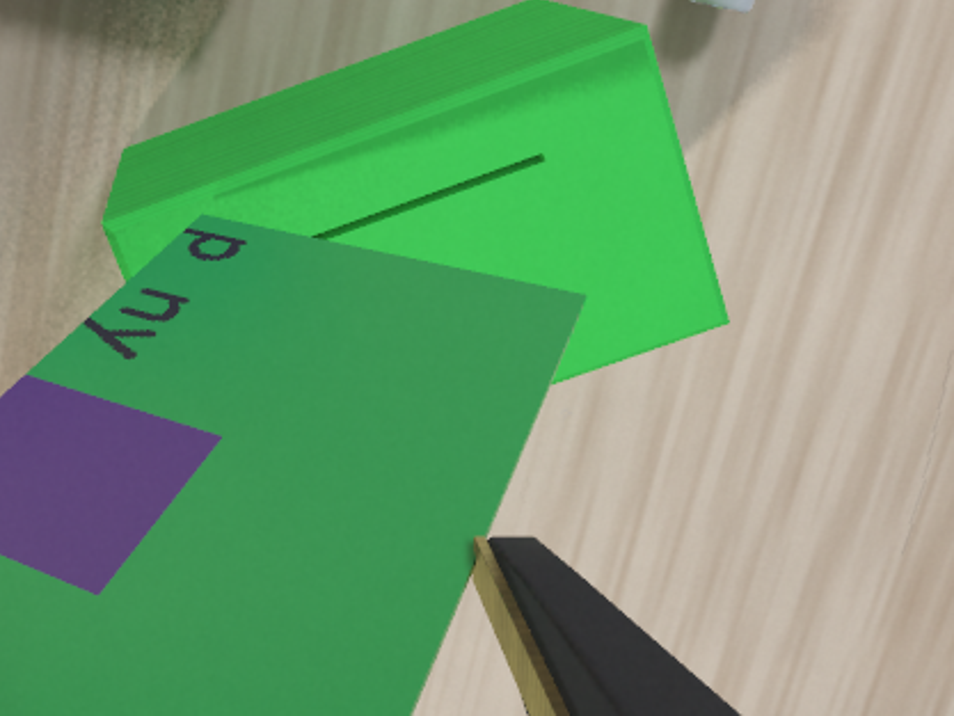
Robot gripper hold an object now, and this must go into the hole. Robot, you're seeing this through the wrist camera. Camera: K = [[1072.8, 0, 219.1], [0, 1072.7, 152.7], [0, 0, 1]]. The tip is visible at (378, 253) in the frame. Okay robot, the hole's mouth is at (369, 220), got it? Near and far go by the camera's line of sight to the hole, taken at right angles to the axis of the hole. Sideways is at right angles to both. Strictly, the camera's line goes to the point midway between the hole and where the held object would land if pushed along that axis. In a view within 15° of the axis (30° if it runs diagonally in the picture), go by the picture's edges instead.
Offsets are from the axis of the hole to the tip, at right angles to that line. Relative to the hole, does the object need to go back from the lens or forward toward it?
Back from the lens, 0.7 mm.
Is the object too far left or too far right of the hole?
left
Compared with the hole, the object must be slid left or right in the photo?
Right
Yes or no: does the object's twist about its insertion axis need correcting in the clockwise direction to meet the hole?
No
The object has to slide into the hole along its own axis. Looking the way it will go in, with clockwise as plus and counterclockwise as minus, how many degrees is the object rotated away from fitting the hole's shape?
+19.8°
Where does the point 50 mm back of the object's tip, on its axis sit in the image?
(190, 497)
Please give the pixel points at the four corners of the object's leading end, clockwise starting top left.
(210, 215), (575, 291), (574, 297), (211, 220)
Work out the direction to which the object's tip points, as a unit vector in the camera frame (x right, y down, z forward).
[0.48, -0.40, 0.78]
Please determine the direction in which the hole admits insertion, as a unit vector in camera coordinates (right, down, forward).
[-0.02, -0.22, 0.98]
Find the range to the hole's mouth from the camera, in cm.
16.1 cm
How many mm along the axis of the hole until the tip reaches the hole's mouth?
16.1 mm
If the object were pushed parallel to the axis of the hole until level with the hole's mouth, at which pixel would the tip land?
(359, 219)
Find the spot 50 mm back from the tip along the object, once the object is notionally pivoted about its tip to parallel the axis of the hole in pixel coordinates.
(473, 428)
